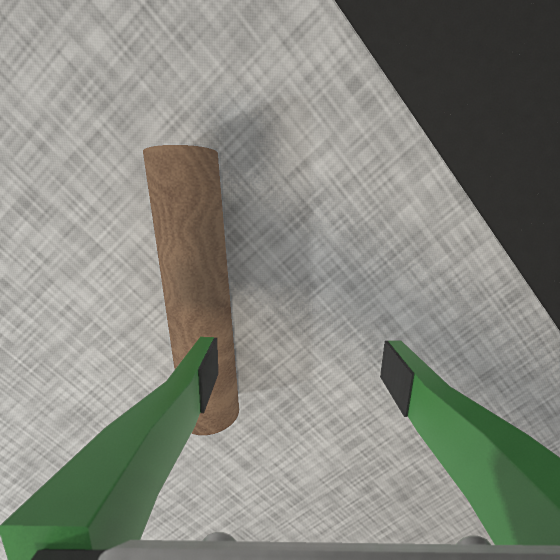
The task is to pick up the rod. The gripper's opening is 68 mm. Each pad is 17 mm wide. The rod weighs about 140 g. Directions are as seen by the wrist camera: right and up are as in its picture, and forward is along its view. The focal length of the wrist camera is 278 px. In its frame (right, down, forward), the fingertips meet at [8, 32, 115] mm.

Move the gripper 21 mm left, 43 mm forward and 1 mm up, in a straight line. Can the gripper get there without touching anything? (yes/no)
yes

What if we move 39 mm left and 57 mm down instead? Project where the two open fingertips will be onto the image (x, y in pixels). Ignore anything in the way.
[123, 493] and [288, 495]

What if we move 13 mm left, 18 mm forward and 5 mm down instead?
[199, 356] and [341, 359]

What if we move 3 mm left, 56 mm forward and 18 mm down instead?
[233, 359] and [343, 361]

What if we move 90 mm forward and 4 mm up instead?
[245, 317] and [337, 319]

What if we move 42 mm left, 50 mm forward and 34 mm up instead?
[166, 275] and [280, 277]

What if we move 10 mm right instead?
[242, 355] and [406, 358]

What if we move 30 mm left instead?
[146, 355] and [310, 358]
